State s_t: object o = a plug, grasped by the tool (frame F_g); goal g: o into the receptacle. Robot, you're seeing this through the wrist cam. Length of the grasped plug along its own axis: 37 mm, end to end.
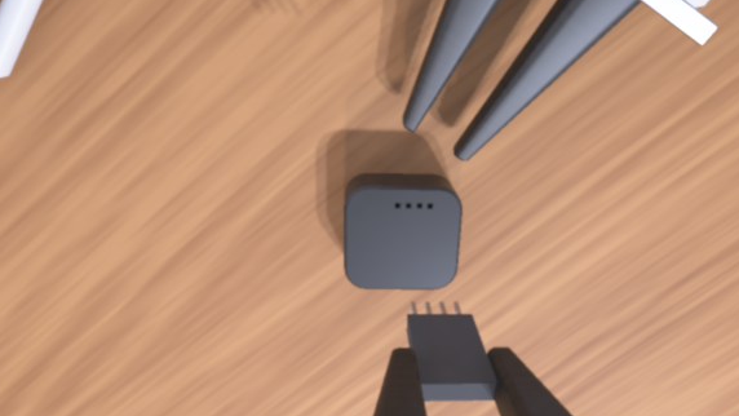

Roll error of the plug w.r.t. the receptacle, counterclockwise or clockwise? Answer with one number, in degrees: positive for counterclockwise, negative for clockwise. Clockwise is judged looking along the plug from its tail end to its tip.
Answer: 0

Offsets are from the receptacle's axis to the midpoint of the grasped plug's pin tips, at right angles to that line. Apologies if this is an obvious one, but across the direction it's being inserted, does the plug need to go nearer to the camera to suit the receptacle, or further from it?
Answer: nearer

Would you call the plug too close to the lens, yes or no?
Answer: No

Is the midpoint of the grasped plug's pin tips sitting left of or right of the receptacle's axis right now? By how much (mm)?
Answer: 2.7 mm left

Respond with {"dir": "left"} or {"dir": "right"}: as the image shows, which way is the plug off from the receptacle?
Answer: {"dir": "left"}

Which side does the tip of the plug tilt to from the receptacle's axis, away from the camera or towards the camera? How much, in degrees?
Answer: 2 deg towards

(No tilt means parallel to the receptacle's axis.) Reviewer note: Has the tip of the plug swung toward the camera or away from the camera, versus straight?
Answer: The tip has swung 2° toward the camera.

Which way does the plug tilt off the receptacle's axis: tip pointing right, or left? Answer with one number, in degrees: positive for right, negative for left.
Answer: 1
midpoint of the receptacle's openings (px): [414, 205]
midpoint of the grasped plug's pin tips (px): [434, 303]
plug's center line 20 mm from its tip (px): [445, 346]
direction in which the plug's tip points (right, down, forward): [-0.06, -0.46, 0.89]
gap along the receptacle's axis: 56.7 mm
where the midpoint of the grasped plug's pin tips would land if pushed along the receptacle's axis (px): [412, 230]
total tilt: 3 deg
